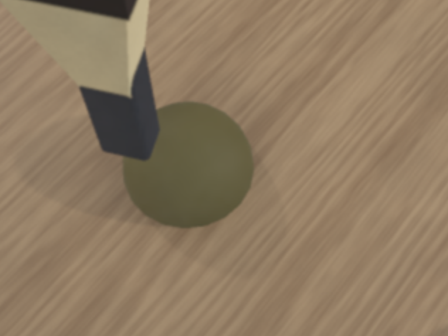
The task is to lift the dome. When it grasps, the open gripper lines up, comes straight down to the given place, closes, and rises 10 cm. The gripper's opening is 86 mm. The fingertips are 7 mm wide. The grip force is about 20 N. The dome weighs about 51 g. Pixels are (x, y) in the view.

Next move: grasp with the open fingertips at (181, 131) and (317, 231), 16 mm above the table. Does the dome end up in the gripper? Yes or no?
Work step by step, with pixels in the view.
Way in: a finger hits the dome at (173, 119).
Answer: No
